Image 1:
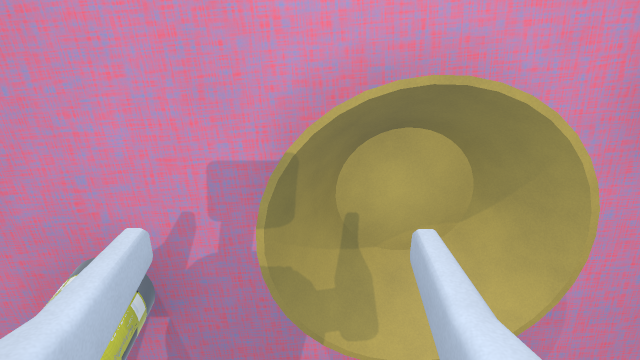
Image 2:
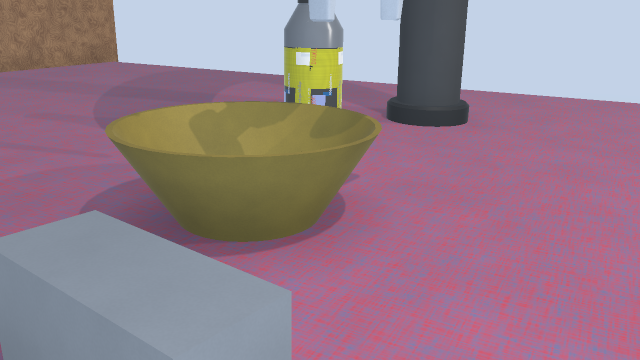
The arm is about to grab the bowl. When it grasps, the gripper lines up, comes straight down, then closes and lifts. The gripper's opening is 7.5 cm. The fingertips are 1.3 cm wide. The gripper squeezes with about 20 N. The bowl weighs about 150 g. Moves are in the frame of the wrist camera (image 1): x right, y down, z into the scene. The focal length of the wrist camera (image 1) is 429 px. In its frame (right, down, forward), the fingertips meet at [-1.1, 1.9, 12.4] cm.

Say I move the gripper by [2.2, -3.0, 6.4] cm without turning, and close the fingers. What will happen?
It swings in the fingers, since they grip too far from its center of mass.
